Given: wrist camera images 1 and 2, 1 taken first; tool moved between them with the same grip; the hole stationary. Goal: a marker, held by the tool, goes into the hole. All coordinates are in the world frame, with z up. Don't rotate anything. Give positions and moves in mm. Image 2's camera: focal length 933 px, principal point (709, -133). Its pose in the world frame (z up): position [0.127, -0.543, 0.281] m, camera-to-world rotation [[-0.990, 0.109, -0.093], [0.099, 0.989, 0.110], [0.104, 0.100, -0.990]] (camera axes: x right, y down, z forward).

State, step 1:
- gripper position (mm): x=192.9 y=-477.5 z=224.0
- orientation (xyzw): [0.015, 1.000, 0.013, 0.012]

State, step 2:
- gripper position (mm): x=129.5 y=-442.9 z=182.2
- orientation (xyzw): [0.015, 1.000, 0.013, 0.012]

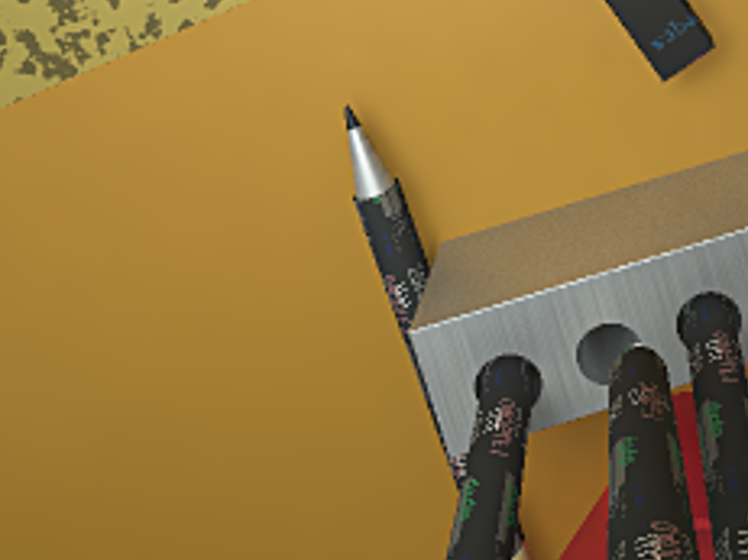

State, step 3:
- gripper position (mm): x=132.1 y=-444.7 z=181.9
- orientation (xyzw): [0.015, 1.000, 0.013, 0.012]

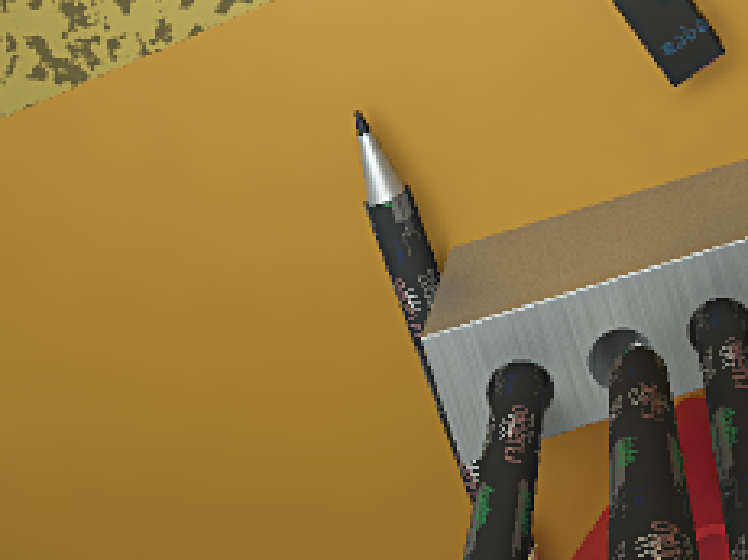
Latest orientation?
[0.015, 1.000, 0.013, 0.012]
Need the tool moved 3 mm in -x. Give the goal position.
x=129.1 y=-444.7 z=181.9
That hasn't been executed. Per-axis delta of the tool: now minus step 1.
x=-60.8 y=32.8 z=-42.1
